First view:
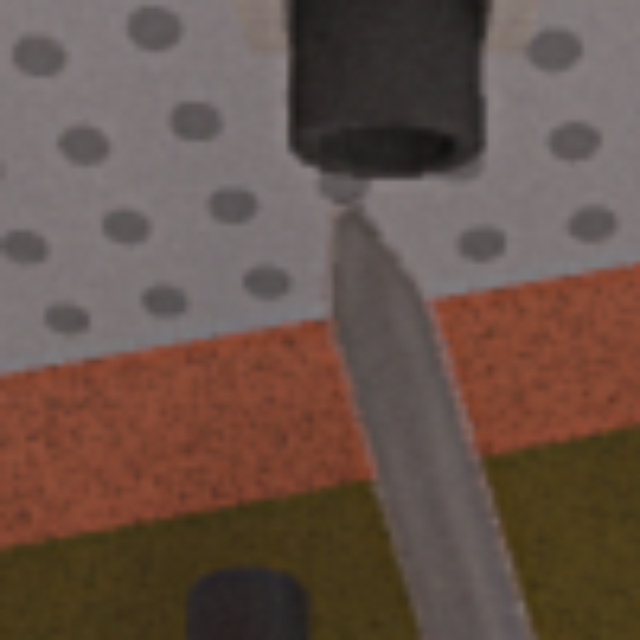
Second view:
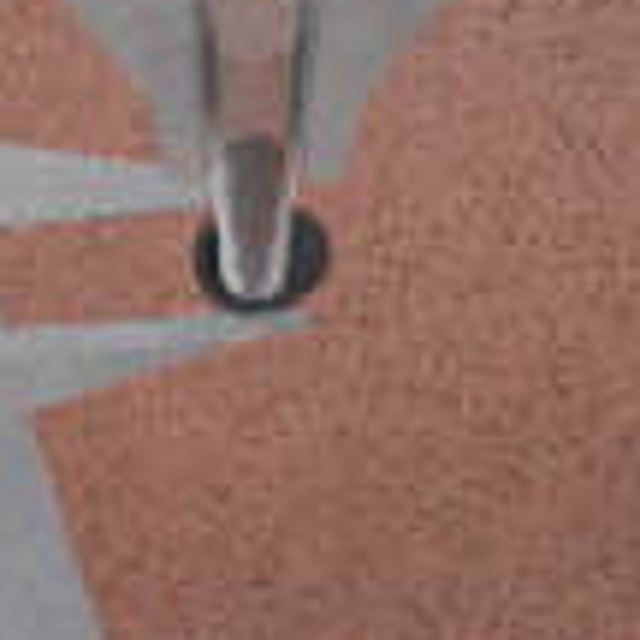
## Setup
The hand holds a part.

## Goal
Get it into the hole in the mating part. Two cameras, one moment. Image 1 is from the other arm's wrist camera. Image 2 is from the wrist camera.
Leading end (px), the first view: (344, 200)
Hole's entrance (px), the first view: (386, 151)
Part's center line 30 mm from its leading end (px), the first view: (458, 573)
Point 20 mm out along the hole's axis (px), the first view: (386, 408)
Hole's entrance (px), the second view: (248, 258)
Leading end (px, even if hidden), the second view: (253, 283)
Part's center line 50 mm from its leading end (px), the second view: (254, 142)
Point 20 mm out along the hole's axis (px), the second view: (224, 261)
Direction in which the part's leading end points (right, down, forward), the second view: [-0.01, 0.16, 0.99]
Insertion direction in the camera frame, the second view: [0.13, -0.14, 0.98]
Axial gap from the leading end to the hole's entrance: 3.7 mm
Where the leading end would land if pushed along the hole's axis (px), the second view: (257, 282)
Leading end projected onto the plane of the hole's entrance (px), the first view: (345, 155)
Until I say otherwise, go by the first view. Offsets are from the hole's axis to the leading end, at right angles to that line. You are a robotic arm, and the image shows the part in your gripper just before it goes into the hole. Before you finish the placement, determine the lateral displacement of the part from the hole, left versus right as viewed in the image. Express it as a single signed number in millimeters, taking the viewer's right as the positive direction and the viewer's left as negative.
-3.2 mm
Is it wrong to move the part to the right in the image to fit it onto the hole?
No
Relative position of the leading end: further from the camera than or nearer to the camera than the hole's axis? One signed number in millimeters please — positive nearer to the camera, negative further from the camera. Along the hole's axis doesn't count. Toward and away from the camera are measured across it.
-1.0
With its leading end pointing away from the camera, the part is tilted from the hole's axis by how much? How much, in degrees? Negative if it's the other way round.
-9.3
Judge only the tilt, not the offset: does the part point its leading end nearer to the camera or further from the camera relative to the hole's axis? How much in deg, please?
Nearer, 9.3°
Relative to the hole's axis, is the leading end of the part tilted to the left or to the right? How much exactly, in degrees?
Left, 17.0°
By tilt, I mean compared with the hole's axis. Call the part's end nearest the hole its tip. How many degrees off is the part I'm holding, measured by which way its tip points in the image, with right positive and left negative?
-17.0°
